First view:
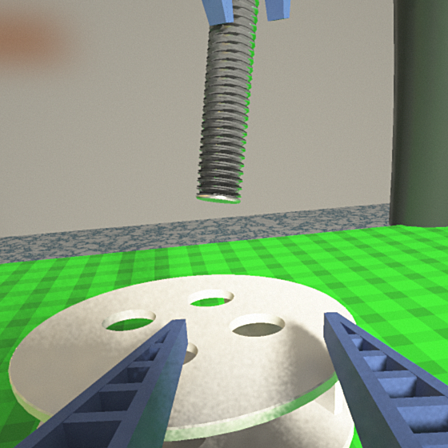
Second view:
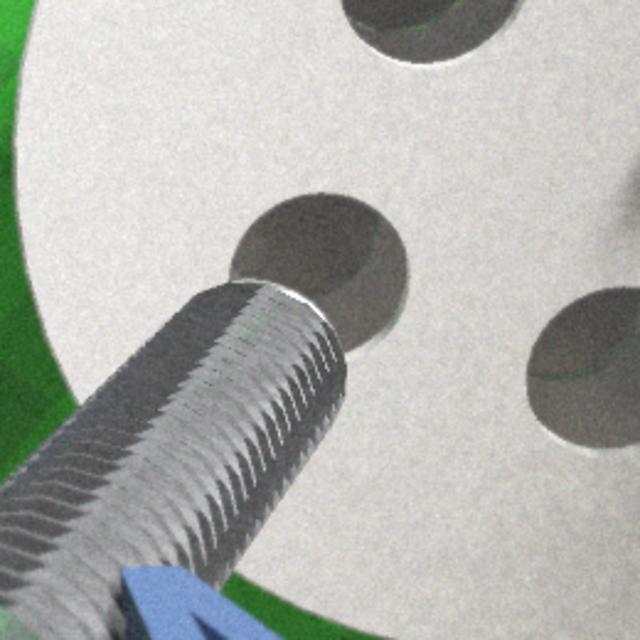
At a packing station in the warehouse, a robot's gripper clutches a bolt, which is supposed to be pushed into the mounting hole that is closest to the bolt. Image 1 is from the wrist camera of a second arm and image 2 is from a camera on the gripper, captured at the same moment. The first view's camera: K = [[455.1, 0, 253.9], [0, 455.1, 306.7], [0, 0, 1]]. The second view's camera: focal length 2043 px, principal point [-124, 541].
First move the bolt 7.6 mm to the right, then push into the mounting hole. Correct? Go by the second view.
No. Swing the bolt's rear end 16.7° to the right and 3.1° toward the top of the picture, pivoting on its leading end. Then make that move, and slide it straight in.
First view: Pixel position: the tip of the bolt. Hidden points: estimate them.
[218, 200]
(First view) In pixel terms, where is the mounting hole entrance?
[210, 297]
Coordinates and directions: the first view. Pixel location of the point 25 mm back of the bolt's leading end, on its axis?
[224, 125]
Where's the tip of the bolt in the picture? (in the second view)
[253, 369]
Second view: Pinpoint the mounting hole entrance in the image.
[318, 281]
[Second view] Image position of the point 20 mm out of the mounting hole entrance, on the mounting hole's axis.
[335, 334]
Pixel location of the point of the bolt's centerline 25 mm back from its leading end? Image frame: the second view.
[165, 475]
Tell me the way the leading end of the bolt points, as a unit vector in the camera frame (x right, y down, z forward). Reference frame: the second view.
[0.41, -0.37, 0.83]
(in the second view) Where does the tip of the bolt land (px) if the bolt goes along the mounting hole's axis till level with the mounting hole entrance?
[238, 277]
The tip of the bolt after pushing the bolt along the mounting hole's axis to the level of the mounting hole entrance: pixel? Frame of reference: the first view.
[225, 291]
